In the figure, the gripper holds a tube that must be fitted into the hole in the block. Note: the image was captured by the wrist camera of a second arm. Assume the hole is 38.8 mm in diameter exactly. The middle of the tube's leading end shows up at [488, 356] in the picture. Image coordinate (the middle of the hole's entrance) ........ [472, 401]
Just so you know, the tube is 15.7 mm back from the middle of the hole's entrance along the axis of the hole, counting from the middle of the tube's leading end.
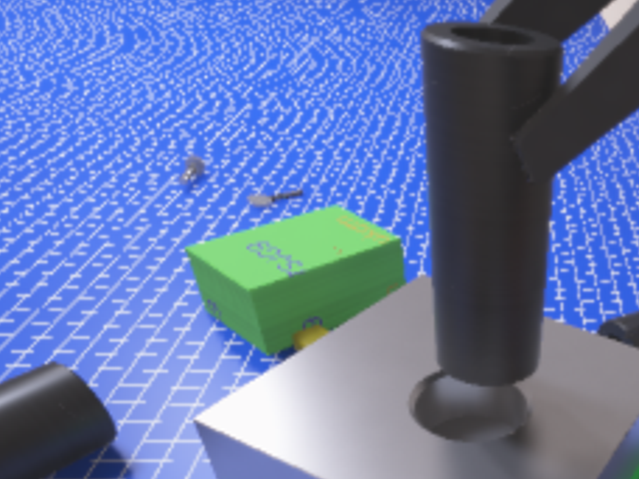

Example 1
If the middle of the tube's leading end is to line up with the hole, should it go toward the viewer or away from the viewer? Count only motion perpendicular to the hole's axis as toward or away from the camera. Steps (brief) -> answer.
Tip at [488, 356], hole at [472, 401]
Gap along the axis ≈ 15.7 mm
Pushed straight in, it lands at [488, 393]
Its miss has a component of 7.8 px away from the viewer
Scale that way ≈ 1.77 px/mm
Offset = 7.8 / 1.77 = 4.4 mm
Answer: toward

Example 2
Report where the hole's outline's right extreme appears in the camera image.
[527, 401]

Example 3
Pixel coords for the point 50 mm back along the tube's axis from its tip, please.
[490, 207]

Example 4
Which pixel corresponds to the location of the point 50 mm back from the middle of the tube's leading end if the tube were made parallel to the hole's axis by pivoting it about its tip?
[488, 209]
